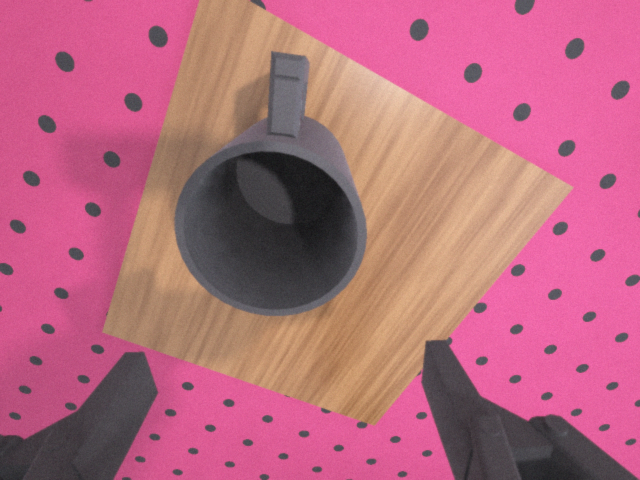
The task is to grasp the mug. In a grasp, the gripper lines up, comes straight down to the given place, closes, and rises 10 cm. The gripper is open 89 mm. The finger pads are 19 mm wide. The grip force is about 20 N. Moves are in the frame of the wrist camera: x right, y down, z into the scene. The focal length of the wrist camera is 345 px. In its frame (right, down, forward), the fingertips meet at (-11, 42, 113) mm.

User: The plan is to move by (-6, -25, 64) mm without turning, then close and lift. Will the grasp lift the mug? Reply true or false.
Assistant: false

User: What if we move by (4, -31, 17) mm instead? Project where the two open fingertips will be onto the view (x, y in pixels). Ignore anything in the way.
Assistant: (183, 274) and (419, 264)

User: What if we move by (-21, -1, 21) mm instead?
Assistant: (122, 351) and (351, 342)

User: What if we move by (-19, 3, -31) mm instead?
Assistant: (7, 435) and (380, 421)

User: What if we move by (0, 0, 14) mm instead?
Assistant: (170, 358) and (411, 349)

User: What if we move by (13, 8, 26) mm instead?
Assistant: (215, 367) and (435, 359)

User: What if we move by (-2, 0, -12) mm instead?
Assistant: (122, 389) and (427, 377)

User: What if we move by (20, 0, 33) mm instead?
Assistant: (235, 343) and (446, 335)
